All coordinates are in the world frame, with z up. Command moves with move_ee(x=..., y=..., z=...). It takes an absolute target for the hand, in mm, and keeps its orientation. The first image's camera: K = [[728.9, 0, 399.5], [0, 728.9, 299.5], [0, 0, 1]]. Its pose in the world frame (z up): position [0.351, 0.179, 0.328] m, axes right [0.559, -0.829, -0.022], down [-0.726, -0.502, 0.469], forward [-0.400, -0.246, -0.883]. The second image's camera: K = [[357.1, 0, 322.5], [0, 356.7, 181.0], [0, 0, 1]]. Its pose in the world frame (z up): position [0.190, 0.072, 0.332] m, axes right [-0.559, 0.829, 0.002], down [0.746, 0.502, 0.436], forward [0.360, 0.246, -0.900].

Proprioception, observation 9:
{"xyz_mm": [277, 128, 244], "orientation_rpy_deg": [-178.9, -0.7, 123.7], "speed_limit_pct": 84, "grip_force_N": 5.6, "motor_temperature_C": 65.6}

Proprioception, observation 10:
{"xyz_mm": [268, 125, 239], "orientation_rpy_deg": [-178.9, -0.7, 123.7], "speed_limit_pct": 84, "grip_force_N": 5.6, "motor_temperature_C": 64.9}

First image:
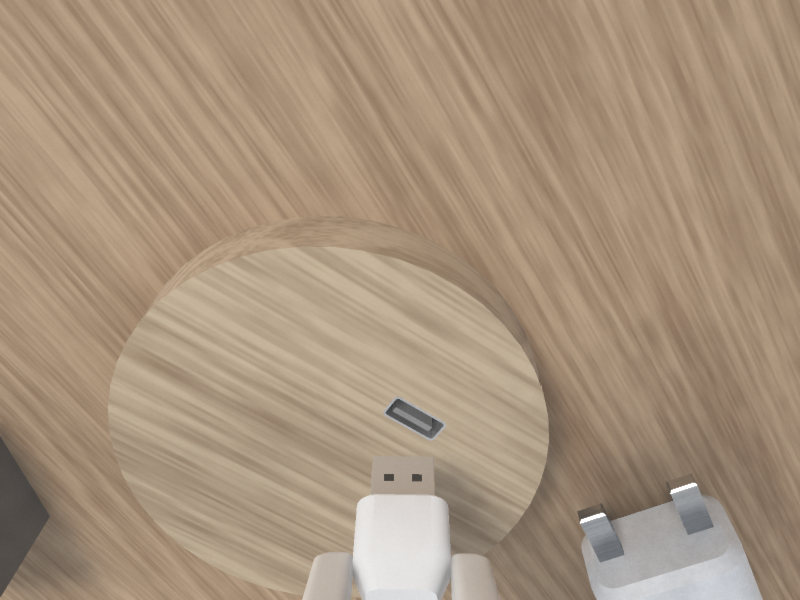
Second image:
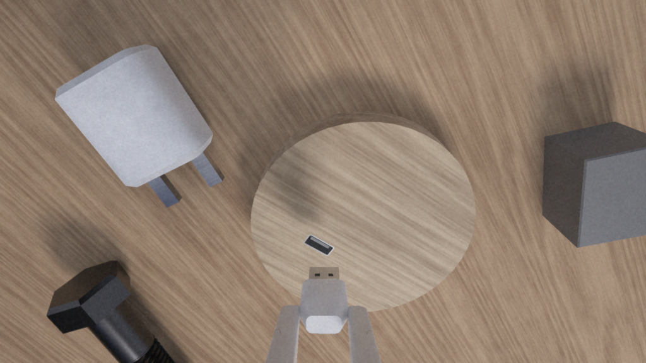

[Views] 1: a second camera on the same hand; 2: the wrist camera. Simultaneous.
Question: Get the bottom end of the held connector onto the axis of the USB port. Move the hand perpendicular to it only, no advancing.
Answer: move_ee(x=268, y=122, z=239)

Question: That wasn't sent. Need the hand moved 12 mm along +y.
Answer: move_ee(x=268, y=137, z=239)
